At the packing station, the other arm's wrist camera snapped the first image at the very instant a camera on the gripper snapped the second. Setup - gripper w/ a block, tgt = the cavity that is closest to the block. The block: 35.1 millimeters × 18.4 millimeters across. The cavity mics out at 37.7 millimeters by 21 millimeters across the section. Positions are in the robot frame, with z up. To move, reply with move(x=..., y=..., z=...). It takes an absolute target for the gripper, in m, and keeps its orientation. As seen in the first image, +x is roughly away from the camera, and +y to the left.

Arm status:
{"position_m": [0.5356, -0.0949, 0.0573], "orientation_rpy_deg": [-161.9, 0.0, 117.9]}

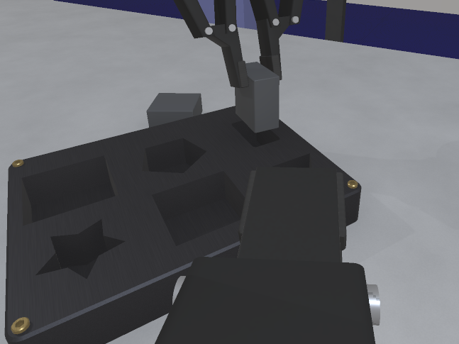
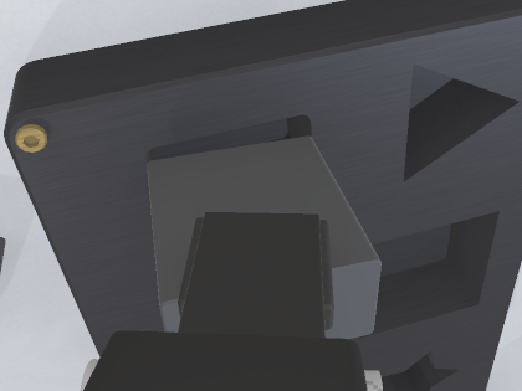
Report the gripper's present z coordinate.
0.0573
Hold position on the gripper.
move(x=0.5356, y=-0.0949, z=0.0573)
